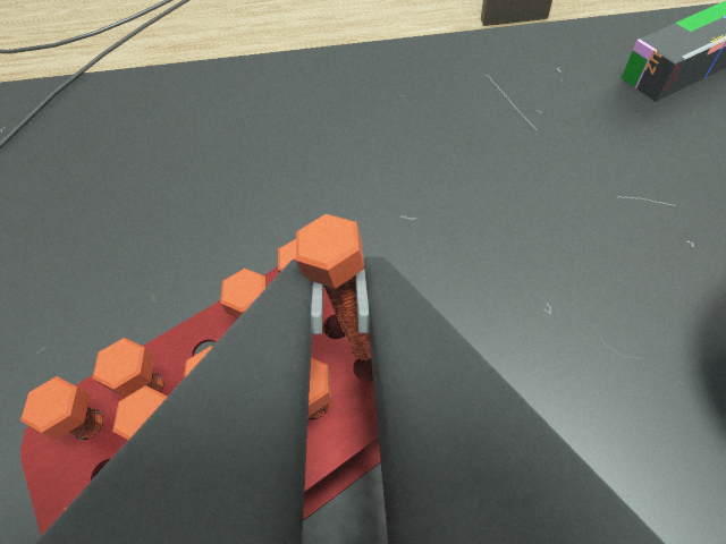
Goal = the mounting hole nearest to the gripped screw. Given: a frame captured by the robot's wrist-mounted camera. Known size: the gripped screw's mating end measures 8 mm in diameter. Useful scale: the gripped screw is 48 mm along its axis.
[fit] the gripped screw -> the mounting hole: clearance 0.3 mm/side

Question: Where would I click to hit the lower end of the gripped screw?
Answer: (365, 347)
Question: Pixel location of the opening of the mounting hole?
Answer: (367, 367)
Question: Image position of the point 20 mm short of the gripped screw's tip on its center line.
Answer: (351, 310)
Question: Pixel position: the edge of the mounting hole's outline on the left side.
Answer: (353, 369)
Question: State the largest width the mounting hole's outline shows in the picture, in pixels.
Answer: 29
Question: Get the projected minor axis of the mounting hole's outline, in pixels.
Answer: 28
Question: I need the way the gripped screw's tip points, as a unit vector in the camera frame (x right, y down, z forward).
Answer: [0.17, 0.59, 0.79]
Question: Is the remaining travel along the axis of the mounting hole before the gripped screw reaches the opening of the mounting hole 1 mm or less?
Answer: no
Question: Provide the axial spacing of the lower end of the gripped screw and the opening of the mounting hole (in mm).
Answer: 11.3
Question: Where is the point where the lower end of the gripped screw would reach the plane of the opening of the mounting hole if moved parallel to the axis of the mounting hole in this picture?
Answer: (367, 363)
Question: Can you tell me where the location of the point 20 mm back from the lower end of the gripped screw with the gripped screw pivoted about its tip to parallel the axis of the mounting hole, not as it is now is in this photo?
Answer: (359, 313)
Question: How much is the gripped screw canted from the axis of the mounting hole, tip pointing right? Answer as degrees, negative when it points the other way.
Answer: 5
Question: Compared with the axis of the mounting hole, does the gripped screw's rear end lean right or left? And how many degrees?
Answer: 5 degrees left
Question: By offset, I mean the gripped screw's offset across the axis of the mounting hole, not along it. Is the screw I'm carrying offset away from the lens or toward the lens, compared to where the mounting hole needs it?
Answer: It's offset away from the lens.
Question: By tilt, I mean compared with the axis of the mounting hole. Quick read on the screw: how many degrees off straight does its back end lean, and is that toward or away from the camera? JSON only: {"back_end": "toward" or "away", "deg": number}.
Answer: {"back_end": "away", "deg": 3}
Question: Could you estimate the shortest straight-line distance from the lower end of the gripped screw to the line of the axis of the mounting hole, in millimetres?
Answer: 1.3
